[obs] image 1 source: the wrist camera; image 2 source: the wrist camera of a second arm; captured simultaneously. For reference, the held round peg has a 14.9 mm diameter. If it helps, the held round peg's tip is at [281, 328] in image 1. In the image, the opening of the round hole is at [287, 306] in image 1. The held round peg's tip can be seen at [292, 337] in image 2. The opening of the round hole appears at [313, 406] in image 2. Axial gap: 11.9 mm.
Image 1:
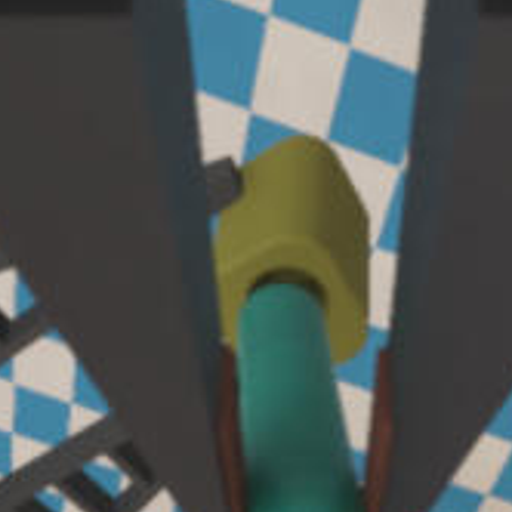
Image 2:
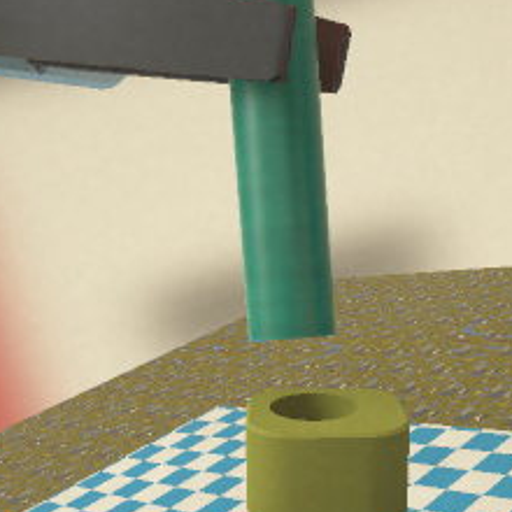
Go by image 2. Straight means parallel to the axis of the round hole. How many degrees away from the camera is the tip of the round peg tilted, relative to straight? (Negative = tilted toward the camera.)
-11°
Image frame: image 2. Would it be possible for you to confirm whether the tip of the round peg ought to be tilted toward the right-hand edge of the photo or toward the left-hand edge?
It ought to be tilted toward the left-hand edge.
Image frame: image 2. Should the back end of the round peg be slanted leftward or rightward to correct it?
It should be slanted rightward.
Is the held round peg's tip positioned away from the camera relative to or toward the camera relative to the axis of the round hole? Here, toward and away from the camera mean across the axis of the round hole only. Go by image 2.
Away
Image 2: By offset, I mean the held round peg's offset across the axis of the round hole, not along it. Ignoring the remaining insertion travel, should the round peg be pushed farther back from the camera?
No.
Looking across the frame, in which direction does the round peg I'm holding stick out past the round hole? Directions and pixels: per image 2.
To the left.
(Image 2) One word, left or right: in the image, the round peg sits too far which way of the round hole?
left
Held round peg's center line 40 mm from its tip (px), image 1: [299, 469]
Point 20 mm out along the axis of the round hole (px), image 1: [280, 379]
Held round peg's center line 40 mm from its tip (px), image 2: [275, 96]
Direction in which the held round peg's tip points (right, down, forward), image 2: [0.07, 0.99, 0.11]
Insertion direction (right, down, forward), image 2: [0.00, 0.95, 0.30]
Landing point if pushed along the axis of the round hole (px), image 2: [292, 403]
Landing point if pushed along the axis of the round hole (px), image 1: [285, 286]
